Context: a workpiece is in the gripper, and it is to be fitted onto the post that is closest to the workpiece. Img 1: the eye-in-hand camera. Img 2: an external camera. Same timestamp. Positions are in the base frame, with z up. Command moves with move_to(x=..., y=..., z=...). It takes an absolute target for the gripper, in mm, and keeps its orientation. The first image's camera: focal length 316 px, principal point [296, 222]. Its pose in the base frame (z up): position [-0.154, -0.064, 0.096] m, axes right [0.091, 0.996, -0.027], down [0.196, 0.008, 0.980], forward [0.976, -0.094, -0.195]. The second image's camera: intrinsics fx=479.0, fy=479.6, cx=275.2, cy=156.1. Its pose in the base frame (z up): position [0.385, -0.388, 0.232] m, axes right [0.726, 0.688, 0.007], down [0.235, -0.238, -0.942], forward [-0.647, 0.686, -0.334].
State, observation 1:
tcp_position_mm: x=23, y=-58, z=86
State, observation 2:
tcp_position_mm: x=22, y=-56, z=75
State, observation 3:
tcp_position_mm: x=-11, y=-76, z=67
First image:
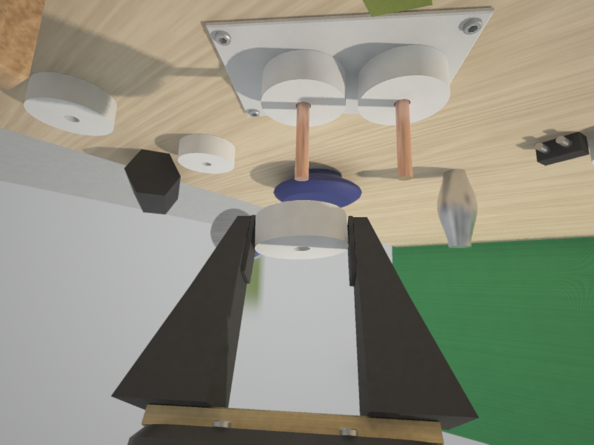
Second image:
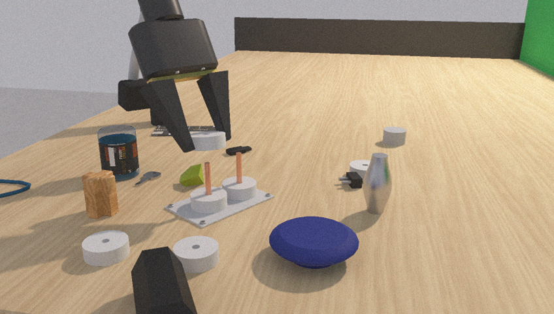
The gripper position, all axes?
x=-11, y=-76, z=67
